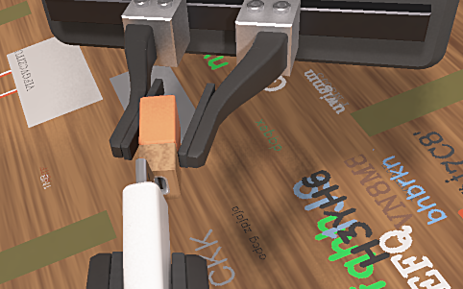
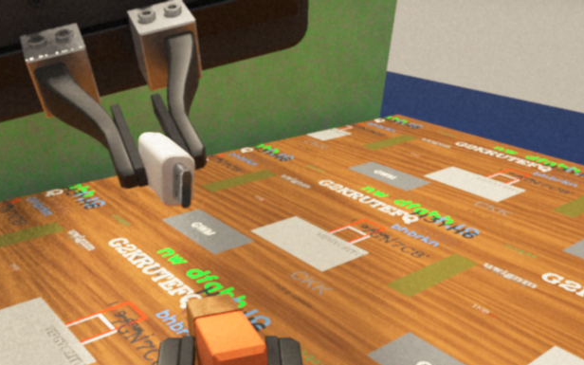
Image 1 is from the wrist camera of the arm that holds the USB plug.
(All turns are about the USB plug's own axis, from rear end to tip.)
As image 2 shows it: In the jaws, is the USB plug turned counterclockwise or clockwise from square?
clockwise

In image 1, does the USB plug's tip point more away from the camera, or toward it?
away

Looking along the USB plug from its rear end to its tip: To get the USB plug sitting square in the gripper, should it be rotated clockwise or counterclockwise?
clockwise
